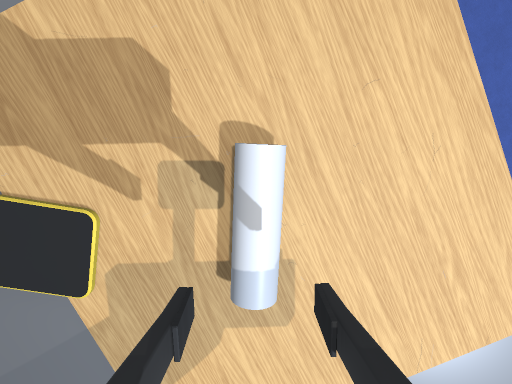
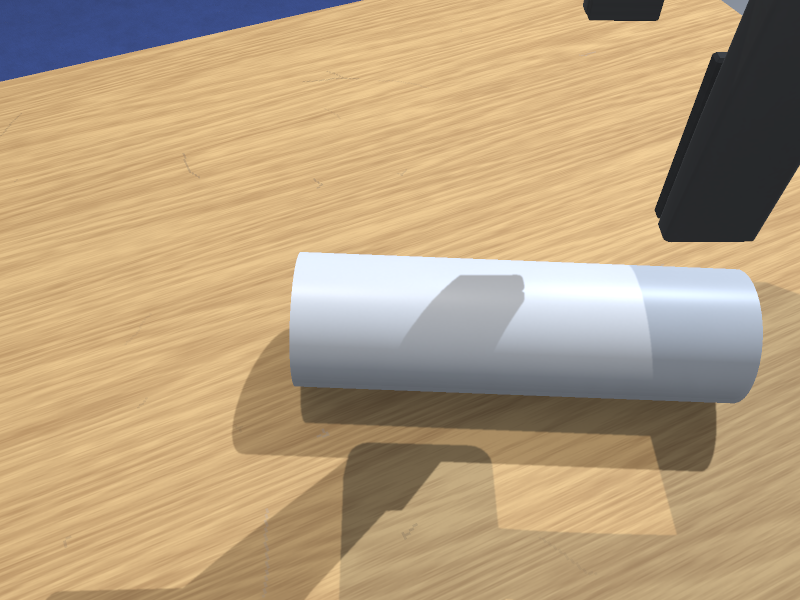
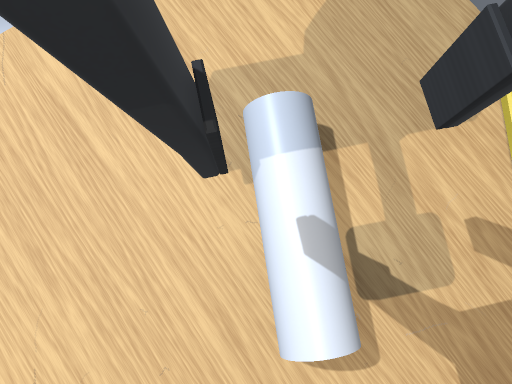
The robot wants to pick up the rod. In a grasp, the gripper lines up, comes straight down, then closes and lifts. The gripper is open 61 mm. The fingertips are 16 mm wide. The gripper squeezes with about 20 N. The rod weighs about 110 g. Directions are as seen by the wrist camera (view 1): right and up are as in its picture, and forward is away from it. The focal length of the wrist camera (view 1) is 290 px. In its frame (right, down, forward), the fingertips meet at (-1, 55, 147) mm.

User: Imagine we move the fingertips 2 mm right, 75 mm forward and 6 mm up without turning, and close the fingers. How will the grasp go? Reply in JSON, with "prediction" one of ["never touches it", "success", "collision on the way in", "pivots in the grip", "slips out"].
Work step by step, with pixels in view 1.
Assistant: Open fingertips: (217, 256) and (297, 254)
Their height above the table: 20 mm
Way in: clear.
The fingers overlap it by 17 mm from their tips.
Width at the pads: 36 mm
Once gripped, the pads press on it about 5° from head-on.
Weight: about 110 g
Center of mass: (257, 223), 25 mm horizontally from the middle of where it's gripped
The pads can hold that.
Answer: {"prediction": "success"}

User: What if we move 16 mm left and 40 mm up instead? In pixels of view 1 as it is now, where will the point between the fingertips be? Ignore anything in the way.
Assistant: (222, 220)

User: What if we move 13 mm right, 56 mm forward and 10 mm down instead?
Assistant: (273, 283)
